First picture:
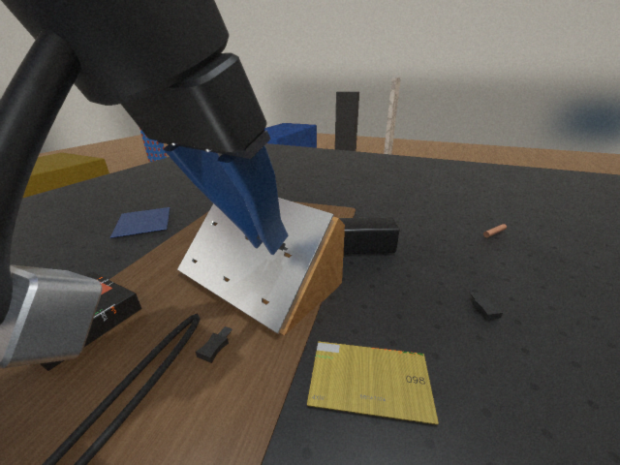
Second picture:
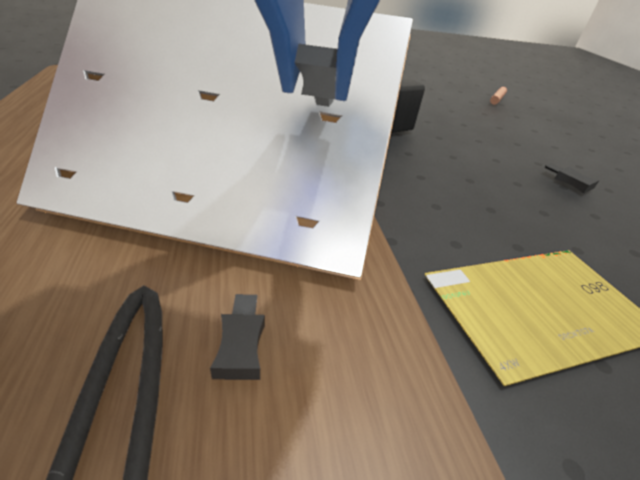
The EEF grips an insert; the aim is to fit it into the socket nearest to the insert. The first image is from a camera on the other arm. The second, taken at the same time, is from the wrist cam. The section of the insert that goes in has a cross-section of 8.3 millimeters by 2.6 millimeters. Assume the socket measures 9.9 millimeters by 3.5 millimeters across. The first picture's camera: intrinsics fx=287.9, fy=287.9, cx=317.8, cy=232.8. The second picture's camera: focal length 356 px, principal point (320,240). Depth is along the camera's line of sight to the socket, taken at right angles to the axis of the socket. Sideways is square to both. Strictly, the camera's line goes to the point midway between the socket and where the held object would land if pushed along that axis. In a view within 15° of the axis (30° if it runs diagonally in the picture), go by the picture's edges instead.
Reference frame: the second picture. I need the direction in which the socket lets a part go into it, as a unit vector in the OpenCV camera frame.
[0.06, 0.11, 0.99]
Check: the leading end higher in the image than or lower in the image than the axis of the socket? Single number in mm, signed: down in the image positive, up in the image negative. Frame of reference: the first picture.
-4
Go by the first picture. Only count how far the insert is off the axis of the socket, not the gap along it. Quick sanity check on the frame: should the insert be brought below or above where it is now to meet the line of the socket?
Below
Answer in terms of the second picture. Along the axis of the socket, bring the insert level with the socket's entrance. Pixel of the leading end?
(323,107)
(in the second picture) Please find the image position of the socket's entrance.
(329,117)
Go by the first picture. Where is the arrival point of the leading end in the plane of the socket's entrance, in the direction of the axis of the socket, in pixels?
(286,249)
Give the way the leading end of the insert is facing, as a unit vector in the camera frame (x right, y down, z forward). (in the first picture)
[0.42, 0.35, 0.84]
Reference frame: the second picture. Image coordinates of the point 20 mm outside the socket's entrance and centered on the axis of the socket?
(327,93)
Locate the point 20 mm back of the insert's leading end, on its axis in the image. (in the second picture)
(320,76)
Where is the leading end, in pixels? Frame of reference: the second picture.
(323,103)
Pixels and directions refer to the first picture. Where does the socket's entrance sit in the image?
(287,255)
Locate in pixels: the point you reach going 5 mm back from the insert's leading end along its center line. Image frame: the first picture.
(281,247)
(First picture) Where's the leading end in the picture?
(284,248)
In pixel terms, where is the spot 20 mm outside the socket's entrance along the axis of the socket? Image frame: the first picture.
(275,248)
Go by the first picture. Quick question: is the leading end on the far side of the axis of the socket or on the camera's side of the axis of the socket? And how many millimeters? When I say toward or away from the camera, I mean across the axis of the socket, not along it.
4 mm to the far side
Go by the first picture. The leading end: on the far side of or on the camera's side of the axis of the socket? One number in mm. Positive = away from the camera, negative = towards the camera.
4
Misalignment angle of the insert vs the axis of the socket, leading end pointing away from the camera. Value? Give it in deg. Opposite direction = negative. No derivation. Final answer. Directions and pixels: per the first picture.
0.0
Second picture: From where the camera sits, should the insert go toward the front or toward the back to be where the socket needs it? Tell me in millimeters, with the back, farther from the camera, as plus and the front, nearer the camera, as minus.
-5 mm
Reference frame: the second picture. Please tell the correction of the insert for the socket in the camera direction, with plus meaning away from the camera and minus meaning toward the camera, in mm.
-5 mm
